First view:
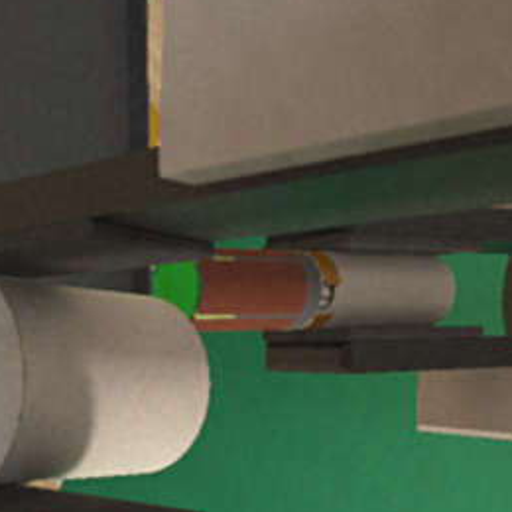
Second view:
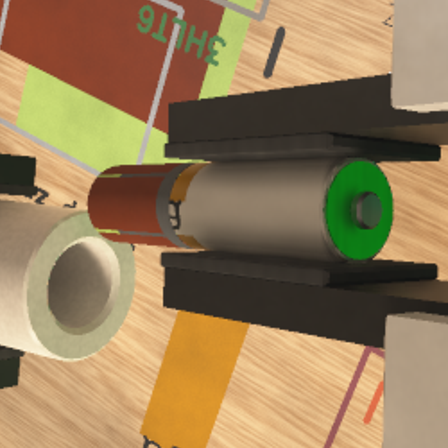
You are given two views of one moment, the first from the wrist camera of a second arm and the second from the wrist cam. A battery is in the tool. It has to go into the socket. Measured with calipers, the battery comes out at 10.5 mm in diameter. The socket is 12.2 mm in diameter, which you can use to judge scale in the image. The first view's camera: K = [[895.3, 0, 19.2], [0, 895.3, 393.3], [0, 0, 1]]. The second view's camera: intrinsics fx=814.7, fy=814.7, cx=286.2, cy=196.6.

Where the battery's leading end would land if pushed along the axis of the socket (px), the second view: (90, 200)
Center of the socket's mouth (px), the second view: (85, 285)
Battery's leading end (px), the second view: (120, 203)
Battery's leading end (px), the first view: (175, 289)
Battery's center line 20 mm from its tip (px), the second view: (209, 206)
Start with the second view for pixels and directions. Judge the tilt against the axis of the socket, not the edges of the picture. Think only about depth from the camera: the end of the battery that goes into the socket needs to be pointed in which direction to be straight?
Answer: Toward the camera
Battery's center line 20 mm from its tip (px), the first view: (298, 290)
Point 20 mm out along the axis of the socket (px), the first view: (238, 386)
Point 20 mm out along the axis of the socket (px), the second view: (197, 306)
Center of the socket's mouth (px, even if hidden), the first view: (139, 384)
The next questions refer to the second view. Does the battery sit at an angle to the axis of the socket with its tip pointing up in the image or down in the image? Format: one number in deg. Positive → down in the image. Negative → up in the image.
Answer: 1
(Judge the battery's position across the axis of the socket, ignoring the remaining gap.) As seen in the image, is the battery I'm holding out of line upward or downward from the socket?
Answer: upward
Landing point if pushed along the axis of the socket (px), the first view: (144, 285)
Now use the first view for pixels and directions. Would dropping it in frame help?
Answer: Yes
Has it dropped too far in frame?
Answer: No
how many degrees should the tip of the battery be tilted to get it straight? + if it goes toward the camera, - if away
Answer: +15°
